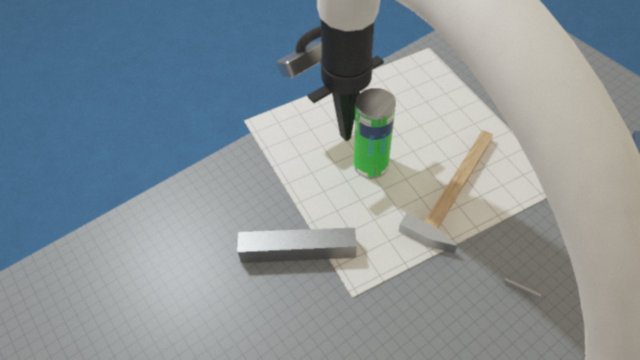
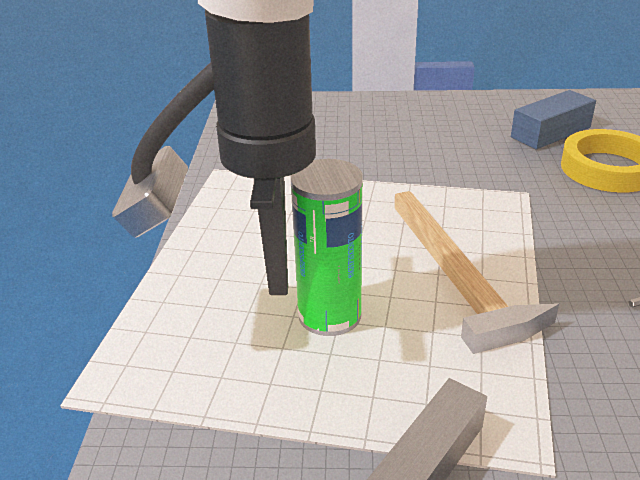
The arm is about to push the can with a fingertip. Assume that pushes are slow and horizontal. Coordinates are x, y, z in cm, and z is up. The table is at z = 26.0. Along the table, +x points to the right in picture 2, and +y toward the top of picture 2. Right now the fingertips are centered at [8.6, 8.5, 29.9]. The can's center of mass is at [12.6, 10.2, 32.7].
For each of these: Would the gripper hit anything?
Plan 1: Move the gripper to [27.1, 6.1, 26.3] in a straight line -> Yes
